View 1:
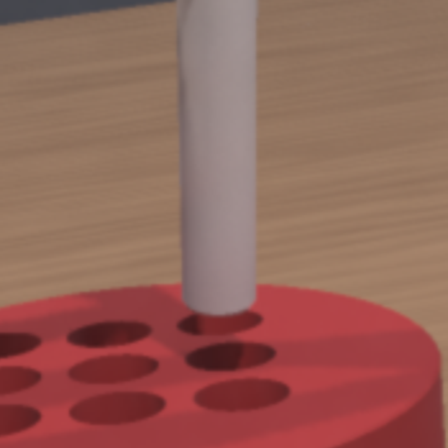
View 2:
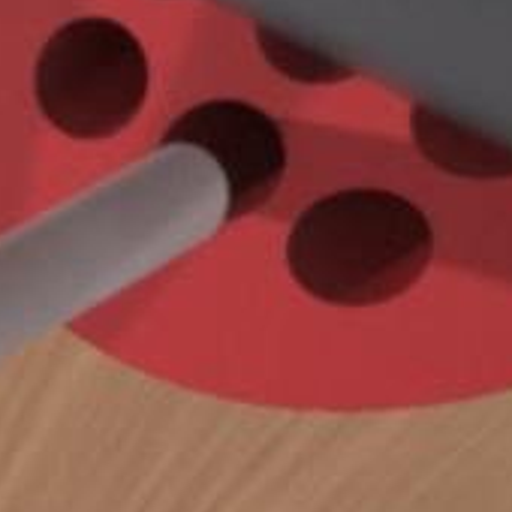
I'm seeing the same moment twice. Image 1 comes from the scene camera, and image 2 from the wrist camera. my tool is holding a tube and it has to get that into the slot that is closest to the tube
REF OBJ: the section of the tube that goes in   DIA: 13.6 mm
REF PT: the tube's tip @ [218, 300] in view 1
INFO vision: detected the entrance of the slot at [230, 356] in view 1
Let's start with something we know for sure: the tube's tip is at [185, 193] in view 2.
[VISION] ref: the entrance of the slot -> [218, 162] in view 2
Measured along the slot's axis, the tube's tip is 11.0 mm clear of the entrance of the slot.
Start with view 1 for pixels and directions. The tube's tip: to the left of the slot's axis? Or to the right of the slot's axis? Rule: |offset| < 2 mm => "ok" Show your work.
Tip at [218, 300], slot at [230, 356]
Gap along the axis ≈ 11.0 mm
Pushed straight in, it lands at [223, 357]
Its miss has a component of 6.3 px left
Scale that way ≈ 5.38 px/mm
Offset = 6.3 / 5.38 = 1.2 mm
=> ok
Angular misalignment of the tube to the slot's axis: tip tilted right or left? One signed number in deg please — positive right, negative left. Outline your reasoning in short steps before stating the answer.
Tip at [218, 300]
50 mm back along its center line: [216, 45]
If it were straight, that would be at [195, 29]
The difference has a component of 19.9 px right
At about 5.77 px/mm, that's 19.9 / 5.77 = 3.4 mm
Its tail end leans asin(3.4 / 50) = 4° that way, so its tip points left
=> -4
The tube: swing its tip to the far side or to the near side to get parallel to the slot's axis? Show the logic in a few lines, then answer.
If it were straight, the tube would be seen about 73° from end-on
It's seen about 60° from end-on
Its tail end leans 73 - 60 = 13° to the near side, so its tip points to the far side
=> Near side
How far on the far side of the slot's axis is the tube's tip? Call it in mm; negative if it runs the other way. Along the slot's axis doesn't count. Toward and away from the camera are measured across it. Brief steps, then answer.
View 1: tip at [218, 300], slot at [230, 356]
View 2: tip at [185, 193], slot at [218, 162]
Let g be the gap along the axis, d the offset away from view 1's camera, and s the offset to the right in view 1
s ≈ -1.2 mm
In view 1 it looks 10.3 mm out along the axis: 0.95 g + 0.31 d = 10.3
In view 2 it looks -0.3 mm across the axis (right is positive): 1.0 d + 0.07 s = -0.3
Solving: g = 10.9 mm, d = -0.2 mm
=> -0.2
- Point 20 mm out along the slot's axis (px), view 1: [221, 252]
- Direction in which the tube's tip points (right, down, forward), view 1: [0.03, 0.86, 0.51]
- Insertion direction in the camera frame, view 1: [0.10, 0.95, 0.31]
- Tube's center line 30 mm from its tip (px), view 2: [23, 285]
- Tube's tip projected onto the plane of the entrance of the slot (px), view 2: [222, 154]
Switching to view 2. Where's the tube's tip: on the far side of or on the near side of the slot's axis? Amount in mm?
Near side, 1.2 mm
